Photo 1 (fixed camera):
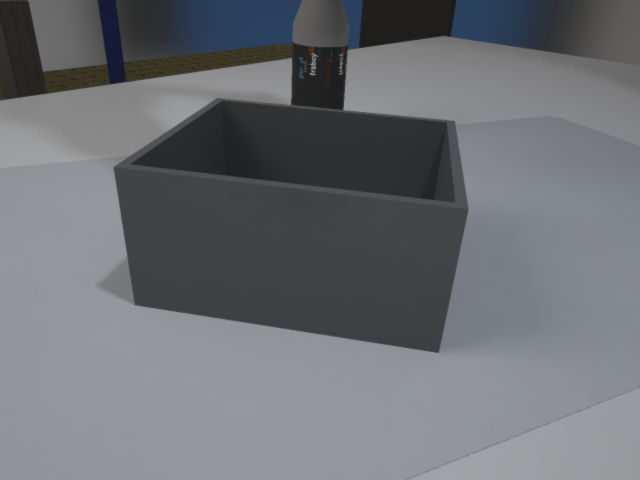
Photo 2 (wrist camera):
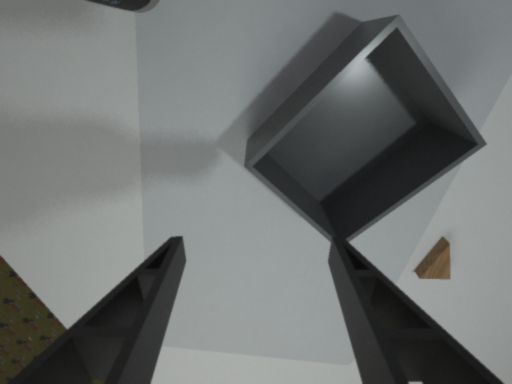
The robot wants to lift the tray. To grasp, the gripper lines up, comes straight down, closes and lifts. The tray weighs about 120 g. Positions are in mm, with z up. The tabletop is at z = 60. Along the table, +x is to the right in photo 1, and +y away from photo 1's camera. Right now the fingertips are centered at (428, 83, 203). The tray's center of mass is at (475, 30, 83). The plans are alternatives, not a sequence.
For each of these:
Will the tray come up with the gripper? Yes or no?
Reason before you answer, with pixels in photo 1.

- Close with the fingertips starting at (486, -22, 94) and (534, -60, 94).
Open fingertips: (339, 257) and (505, 330)
Their height above the table: 34 mm
Way in: a finger hits the tray at (324, 192).
Answer: No

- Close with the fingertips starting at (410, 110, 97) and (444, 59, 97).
Open fingertips: (199, 128) and (247, 162)
Their height above the table: 37 mm
Way in: clear.
The fingers overlap it by 23 mm from their tips.
Width at the pads: 15 mm
Once gripped, the pads press on it about 20° from head-on.
Weight: about 120 g
Center of mass: (309, 217), 74 mm horizontally from the middle of where it's gripped
The pads can hold that.
Answer: Yes
